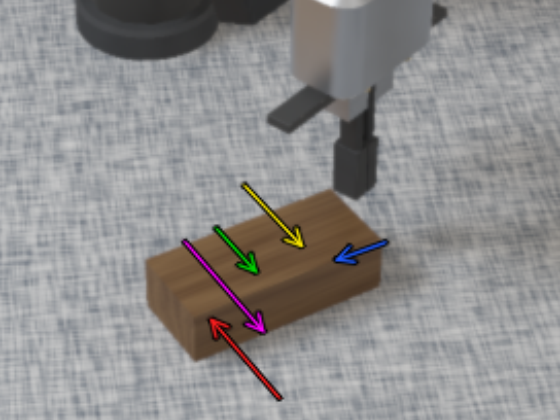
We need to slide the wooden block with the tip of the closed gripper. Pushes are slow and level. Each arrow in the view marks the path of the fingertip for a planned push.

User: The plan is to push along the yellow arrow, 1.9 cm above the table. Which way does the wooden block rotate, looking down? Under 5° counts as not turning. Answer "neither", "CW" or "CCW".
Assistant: CW
